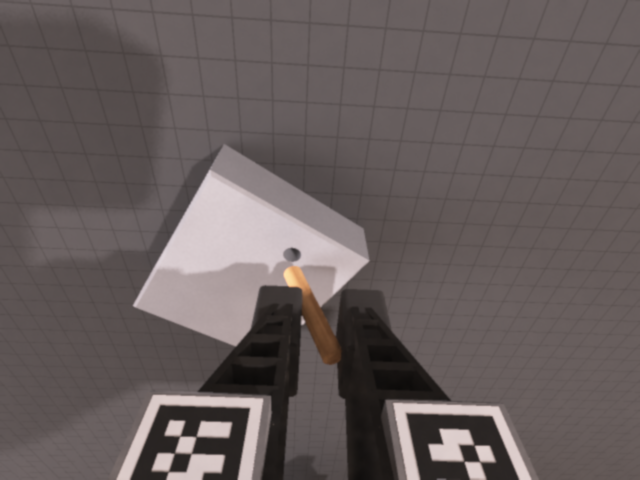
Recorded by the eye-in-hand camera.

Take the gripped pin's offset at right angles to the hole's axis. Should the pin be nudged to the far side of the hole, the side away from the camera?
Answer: No
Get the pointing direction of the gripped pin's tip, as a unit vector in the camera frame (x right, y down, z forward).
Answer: [-0.38, -0.60, 0.71]
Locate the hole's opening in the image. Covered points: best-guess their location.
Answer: (292, 254)
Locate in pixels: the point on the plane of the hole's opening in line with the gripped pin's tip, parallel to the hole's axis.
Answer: (292, 261)
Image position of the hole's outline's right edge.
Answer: (301, 255)
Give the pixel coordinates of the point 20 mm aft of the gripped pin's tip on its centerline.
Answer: (317, 324)
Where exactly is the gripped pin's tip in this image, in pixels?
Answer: (291, 270)
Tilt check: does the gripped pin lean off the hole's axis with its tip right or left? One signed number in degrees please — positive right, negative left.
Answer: -22
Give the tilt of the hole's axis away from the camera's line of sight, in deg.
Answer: 40
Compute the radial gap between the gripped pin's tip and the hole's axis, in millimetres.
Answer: 3
